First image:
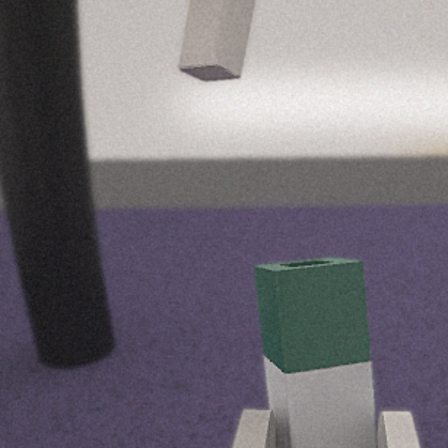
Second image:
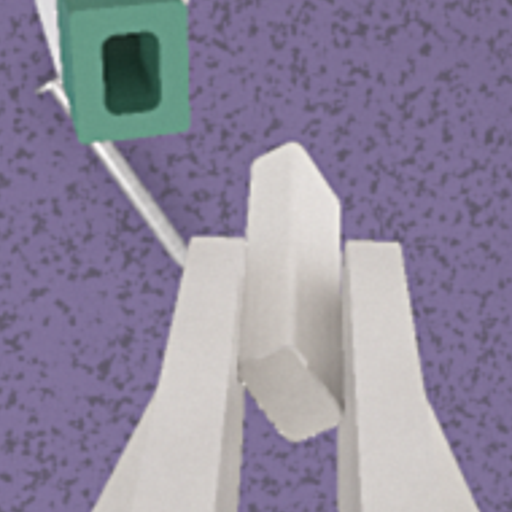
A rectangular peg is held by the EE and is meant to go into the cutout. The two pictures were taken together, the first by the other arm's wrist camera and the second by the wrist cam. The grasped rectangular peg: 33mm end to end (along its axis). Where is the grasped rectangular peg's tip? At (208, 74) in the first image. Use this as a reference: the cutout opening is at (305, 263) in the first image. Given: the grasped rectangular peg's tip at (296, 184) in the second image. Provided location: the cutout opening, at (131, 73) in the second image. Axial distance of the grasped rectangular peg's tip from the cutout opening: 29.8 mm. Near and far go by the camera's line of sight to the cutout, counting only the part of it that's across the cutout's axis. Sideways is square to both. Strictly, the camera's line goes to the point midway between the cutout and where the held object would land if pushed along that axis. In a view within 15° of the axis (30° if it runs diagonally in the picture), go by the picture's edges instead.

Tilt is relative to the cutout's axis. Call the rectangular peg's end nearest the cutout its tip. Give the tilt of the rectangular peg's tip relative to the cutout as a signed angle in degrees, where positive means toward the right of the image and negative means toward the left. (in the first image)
-17°

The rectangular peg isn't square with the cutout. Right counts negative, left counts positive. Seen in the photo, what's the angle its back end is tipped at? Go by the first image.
-17°

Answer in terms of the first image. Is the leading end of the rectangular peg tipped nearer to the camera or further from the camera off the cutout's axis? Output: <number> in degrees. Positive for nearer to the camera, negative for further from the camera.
5

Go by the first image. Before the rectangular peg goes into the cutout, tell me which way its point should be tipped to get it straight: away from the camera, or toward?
Away

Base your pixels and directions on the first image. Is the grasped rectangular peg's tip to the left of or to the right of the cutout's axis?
left

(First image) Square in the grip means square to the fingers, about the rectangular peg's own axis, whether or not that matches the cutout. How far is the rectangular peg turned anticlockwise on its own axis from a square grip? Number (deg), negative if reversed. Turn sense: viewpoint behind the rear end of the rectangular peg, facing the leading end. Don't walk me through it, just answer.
32

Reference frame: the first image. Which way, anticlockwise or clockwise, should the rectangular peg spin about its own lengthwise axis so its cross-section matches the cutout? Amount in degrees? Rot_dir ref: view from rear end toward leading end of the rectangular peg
32° clockwise

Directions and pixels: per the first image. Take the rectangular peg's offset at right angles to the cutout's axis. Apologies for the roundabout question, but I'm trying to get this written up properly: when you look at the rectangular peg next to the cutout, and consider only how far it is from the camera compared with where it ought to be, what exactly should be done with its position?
Move it farther from the camera

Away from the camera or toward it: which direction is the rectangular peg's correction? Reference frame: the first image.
Away from the camera.

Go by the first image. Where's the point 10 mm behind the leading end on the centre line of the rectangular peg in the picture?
(221, 6)

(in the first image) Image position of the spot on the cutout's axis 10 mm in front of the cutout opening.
(299, 201)

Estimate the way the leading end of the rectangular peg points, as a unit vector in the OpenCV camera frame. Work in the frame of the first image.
[-0.20, 0.98, 0.09]

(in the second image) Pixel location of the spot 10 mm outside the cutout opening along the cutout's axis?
(147, 110)

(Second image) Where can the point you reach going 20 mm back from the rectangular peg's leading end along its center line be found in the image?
(292, 301)

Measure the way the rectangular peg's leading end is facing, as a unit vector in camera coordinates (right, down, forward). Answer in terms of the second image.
[0.01, -0.48, 0.88]

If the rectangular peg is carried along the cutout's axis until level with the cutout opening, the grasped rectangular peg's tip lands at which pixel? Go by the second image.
(227, 66)

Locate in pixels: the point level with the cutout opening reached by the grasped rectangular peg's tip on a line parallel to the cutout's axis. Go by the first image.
(231, 271)

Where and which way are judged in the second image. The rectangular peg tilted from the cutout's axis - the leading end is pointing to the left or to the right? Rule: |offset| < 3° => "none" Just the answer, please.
right

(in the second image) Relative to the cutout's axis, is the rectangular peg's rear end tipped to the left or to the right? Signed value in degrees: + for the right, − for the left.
-17
